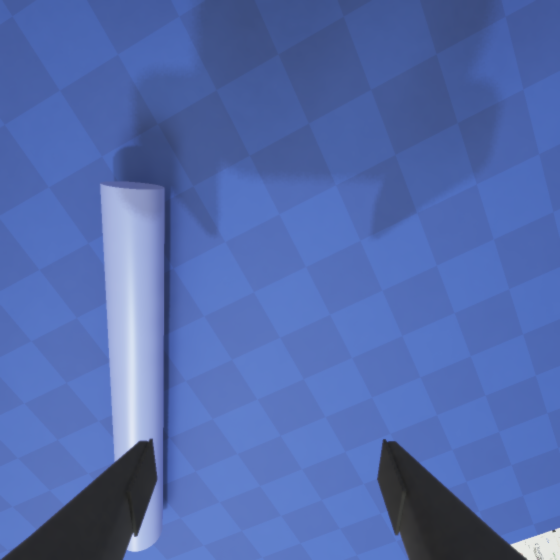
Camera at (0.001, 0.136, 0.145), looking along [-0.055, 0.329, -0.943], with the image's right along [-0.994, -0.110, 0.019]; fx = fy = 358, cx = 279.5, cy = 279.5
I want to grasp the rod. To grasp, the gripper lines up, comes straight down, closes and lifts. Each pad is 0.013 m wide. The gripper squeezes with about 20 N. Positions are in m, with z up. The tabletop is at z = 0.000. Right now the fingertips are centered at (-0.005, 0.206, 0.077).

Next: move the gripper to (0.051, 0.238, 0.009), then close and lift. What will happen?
It's held firmly, and lifts cleanly.

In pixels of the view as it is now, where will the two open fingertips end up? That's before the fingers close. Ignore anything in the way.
(74, 382) and (199, 383)

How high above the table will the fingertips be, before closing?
0.009 m

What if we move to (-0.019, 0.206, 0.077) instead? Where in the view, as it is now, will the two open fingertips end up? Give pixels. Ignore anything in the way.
(213, 463) and (434, 463)
